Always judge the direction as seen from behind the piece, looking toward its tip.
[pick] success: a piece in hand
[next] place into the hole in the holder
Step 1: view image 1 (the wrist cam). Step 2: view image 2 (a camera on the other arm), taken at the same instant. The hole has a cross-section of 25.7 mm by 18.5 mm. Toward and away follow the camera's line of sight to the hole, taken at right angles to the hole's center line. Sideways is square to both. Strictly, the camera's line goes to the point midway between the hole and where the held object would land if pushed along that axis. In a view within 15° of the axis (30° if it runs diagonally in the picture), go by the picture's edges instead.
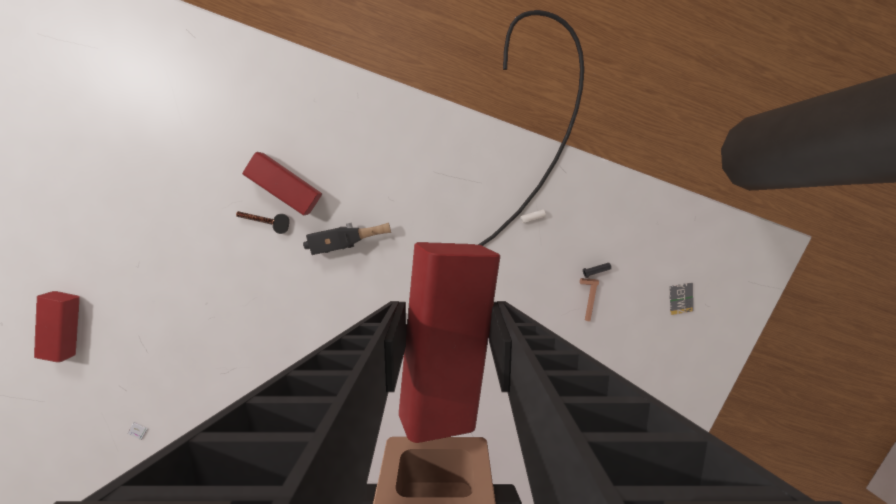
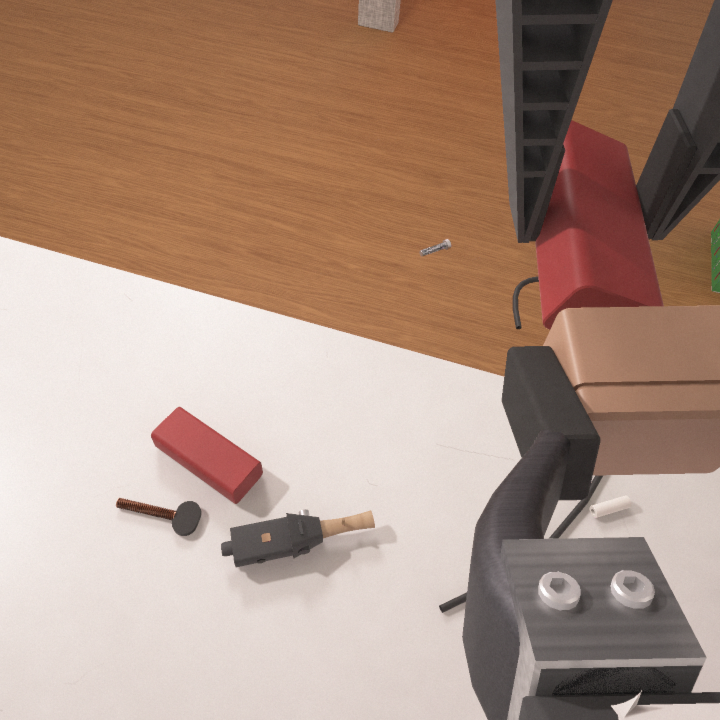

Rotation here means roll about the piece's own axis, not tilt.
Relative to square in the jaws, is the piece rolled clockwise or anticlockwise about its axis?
anticlockwise
